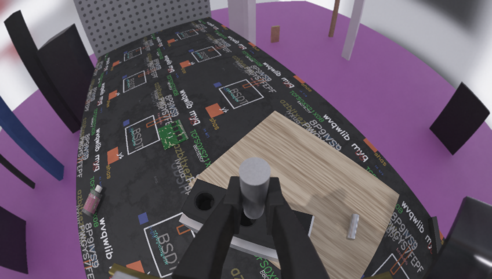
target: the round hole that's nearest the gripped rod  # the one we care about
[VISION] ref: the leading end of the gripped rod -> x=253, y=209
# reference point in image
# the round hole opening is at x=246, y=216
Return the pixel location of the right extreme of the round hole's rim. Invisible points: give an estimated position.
x=256, y=216

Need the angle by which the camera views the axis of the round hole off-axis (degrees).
15°

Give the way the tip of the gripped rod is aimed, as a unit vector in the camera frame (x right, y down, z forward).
[0.03, 0.61, 0.79]

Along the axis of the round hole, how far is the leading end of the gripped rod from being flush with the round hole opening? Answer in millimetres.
Can't tell exactly from nearly end-on: probably 17 to 38 mm. A side view would help.

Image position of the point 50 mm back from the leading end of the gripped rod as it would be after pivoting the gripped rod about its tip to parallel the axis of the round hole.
x=254, y=185

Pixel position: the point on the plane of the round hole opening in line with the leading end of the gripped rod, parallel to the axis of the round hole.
x=253, y=218

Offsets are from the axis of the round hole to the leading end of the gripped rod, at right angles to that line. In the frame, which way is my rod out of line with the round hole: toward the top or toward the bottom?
bottom

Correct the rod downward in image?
No

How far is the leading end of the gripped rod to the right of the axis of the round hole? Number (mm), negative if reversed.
7

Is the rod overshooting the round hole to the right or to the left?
right
